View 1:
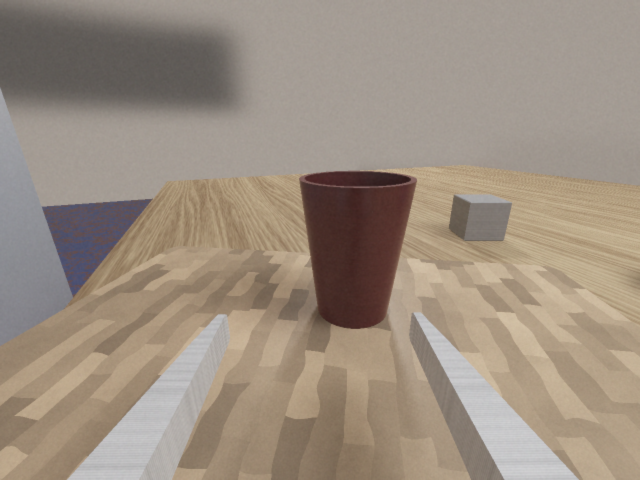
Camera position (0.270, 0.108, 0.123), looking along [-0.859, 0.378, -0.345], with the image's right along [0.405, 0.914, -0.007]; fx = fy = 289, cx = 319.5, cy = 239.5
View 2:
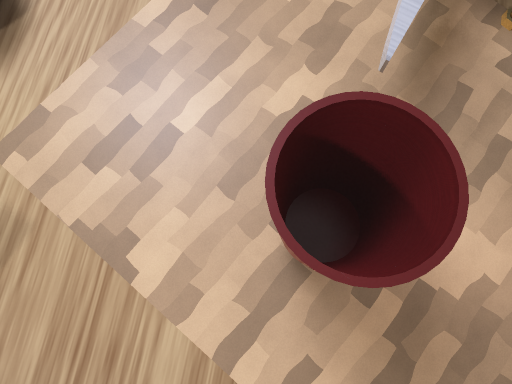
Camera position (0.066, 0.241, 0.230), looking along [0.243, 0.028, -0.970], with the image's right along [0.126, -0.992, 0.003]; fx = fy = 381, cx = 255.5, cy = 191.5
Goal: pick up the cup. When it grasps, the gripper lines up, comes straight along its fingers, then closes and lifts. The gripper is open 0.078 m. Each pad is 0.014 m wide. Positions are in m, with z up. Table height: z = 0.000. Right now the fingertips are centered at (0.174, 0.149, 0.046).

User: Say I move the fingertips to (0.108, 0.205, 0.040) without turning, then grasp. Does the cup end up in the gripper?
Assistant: Yes

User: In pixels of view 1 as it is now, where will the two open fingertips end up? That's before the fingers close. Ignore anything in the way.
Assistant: (298, 260) and (408, 259)

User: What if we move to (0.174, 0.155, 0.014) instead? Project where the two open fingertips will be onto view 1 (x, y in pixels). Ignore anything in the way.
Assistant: (249, 379) and (413, 377)

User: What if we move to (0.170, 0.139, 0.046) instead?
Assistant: (201, 325) and (383, 323)

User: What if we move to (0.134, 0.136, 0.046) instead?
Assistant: (192, 289) and (339, 287)

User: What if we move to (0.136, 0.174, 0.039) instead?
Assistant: (265, 288) and (398, 287)
